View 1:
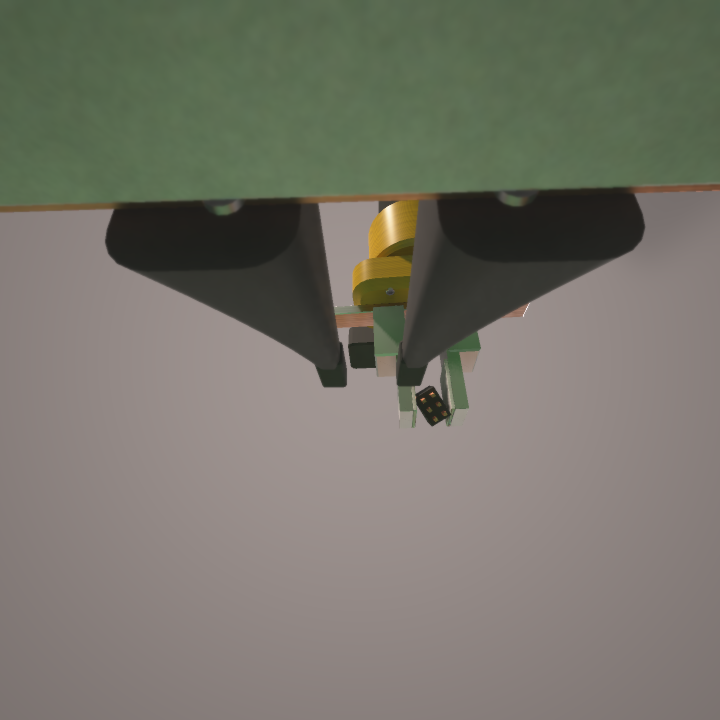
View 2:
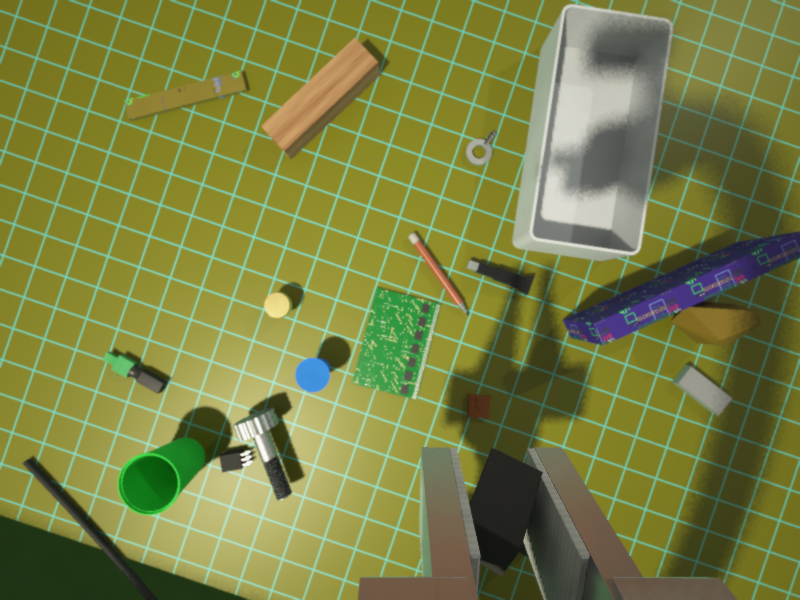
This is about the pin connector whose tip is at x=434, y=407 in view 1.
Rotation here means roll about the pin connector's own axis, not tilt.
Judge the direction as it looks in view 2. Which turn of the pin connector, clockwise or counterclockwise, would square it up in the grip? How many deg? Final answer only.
29 degrees counterclockwise
